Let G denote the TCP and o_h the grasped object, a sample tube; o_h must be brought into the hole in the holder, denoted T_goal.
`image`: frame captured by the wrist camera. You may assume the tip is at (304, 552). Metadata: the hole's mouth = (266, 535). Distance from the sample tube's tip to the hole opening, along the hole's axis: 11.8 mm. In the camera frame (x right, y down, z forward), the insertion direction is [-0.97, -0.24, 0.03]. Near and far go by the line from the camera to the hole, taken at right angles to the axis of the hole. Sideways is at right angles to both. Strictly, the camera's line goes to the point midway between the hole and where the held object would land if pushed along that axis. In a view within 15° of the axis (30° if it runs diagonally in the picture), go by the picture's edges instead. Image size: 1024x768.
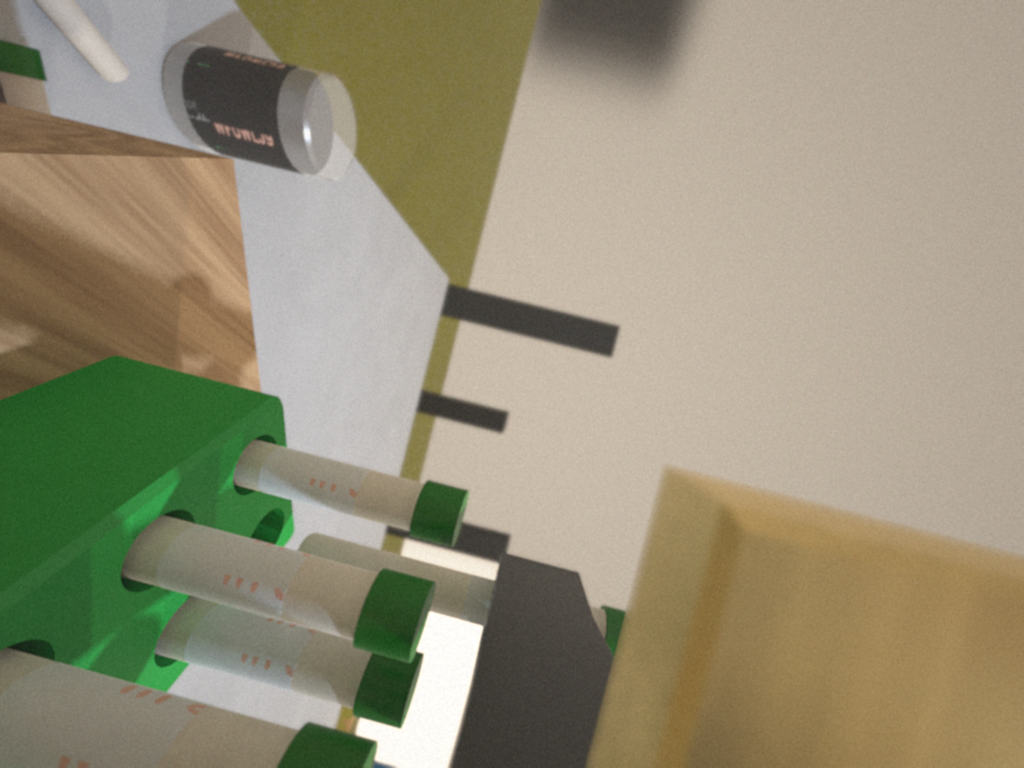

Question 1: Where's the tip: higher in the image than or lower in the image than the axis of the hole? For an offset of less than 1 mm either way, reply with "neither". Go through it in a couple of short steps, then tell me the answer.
Tip at (304, 552), hole at (266, 535)
Gap along the axis ≈ 11.8 mm
Pushed straight in, it lands at (265, 542)
Its miss has a component of 6.6 px toward the bottom of the picture
Scale that way ≈ 4.0 px/mm
Offset = 6.6 / 4.0 = 1.6 mm
So: lower

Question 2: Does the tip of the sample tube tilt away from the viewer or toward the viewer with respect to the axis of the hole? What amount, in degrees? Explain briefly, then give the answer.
If it were straight, the sample tube would be seen about 69° from end-on
It's seen about 68° from end-on
Its tail end leans 69 - 68 = 1° toward the viewer, so its tip points away from the viewer
So: away, 1°

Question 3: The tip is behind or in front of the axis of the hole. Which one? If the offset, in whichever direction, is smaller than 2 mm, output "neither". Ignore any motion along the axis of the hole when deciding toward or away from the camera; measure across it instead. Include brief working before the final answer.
Tip at (304, 552), hole at (266, 535)
Gap along the axis ≈ 11.8 mm
Pushed straight in, it lands at (265, 542)
Its miss has a component of 1.6 px away from the viewer
Scale that way ≈ 1.66 px/mm
Offset = 1.6 / 1.66 = 1.0 mm
So: neither
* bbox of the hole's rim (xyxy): [246, 508, 284, 564]
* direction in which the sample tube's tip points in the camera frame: [-0.97, -0.25, 0.03]
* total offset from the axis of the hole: 1.9 mm
